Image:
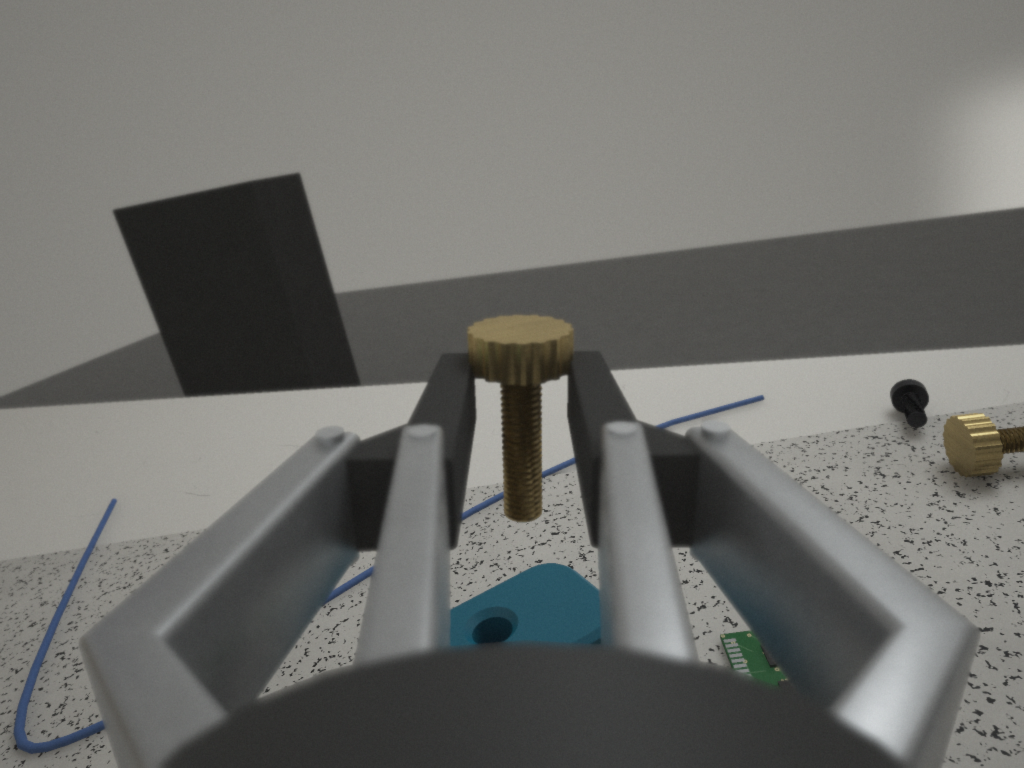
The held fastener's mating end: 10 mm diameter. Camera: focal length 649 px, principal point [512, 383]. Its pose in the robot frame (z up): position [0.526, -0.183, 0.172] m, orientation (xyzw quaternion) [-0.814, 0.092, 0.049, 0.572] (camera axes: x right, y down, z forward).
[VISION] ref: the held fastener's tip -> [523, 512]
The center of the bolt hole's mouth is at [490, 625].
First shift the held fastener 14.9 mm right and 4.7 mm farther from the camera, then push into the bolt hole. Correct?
No. That move goes the wrong way. Swing the held fastener's back end 9° left, pivoting on its tip. Shift the held fastener 14.9 mm left and 4.7 mm farther from the camera. Then guide it straight in.
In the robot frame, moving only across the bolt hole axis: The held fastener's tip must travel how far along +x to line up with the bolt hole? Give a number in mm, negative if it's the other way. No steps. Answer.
-15.1
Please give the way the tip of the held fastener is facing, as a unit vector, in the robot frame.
[-0.16, 0.02, -0.99]
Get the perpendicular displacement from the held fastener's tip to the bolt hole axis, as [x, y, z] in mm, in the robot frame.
[-15.1, 3.9, 0.0]
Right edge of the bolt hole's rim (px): [511, 620]
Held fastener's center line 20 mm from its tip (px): [521, 440]
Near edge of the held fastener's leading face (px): [526, 522]
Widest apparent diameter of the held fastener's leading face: 38 px
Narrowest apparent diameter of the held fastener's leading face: 20 px
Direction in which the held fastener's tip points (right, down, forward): [0.02, 0.93, 0.35]
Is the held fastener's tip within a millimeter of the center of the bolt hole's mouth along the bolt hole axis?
No
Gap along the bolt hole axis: 35.2 mm
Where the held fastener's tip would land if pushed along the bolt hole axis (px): [546, 623]
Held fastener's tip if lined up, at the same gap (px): [464, 517]
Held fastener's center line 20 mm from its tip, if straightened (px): [508, 441]
